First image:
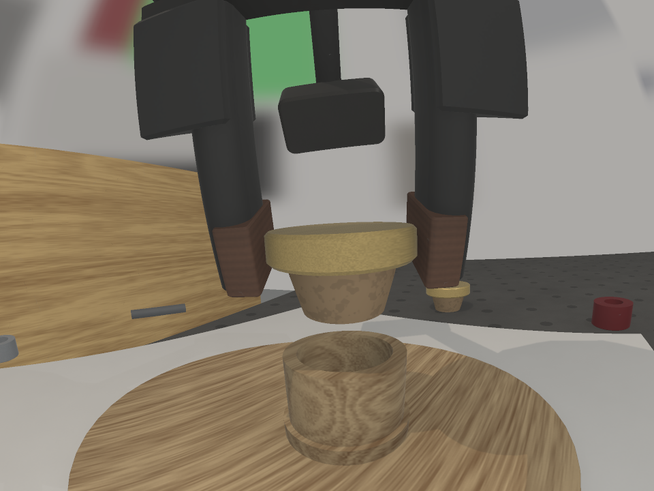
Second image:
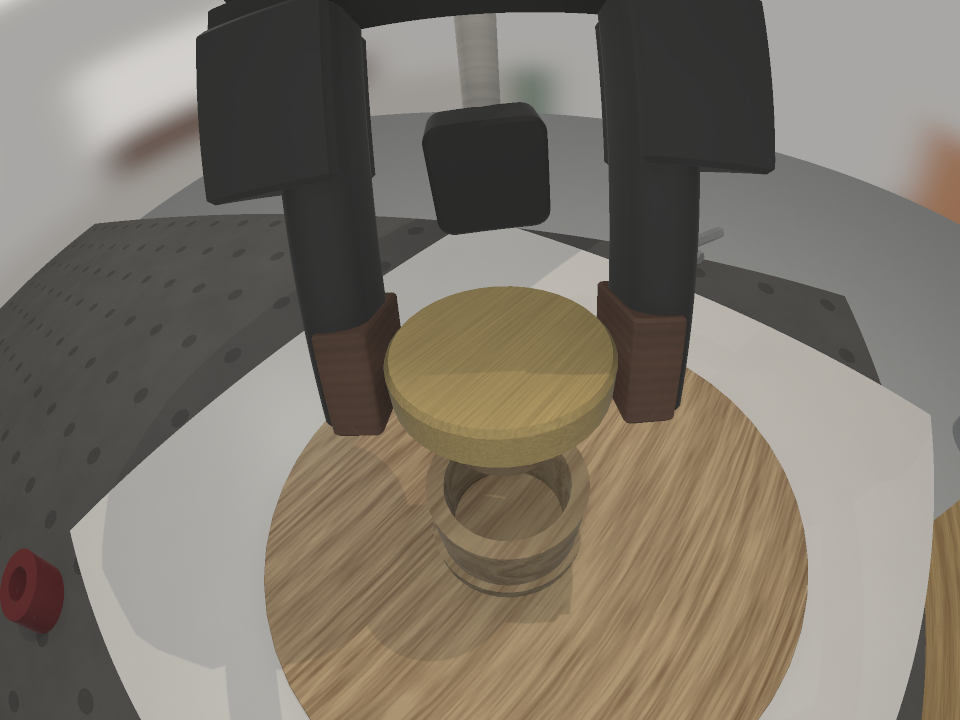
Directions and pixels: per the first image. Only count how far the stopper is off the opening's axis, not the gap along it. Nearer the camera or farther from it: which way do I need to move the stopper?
Farther from it.
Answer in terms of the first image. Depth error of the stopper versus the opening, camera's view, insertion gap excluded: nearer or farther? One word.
nearer
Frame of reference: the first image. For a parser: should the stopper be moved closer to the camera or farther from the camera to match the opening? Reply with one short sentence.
It should be moved farther from the camera.
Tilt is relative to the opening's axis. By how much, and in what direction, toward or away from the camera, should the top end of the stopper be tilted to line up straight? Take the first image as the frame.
6° away from the camera
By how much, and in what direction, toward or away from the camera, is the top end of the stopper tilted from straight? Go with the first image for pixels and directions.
6° toward the camera
